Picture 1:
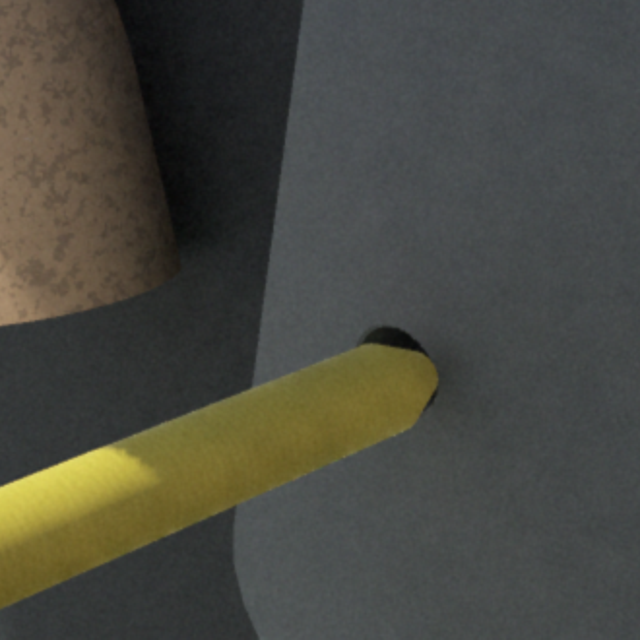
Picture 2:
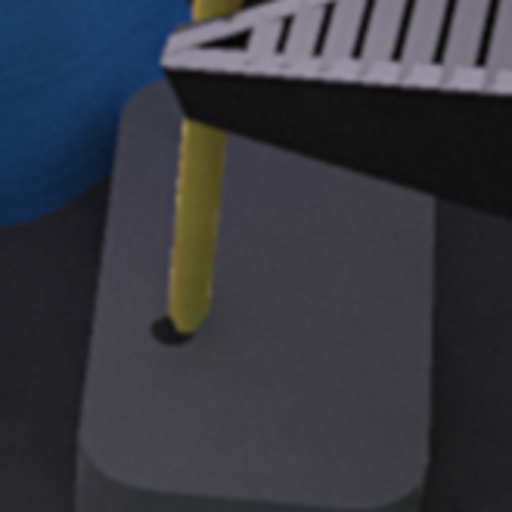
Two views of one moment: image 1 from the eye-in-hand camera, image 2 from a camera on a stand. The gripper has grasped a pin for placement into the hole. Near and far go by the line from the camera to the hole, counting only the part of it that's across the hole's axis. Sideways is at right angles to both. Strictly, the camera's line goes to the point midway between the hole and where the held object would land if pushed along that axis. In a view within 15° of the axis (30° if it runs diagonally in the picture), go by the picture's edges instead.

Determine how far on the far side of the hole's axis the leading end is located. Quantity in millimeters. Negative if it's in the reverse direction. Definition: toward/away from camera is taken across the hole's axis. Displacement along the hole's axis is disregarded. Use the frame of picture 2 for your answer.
1
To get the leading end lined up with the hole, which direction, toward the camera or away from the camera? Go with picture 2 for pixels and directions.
Toward
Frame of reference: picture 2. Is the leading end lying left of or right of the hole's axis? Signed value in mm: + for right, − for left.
2
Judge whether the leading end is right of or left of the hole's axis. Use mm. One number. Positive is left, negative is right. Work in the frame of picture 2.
-2
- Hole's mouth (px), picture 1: [395, 372]
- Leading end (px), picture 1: [418, 372]
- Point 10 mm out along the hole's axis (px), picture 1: [270, 423]
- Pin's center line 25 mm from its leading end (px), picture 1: [73, 516]
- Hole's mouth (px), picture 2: [173, 330]
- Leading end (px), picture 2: [186, 325]
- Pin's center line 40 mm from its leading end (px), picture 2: [210, 74]
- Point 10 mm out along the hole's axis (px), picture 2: [178, 272]
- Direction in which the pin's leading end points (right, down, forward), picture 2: [0.04, 0.63, 0.78]
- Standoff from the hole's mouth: 0 mm
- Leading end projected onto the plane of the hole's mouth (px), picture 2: [186, 326]
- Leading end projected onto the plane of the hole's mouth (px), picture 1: [420, 371]
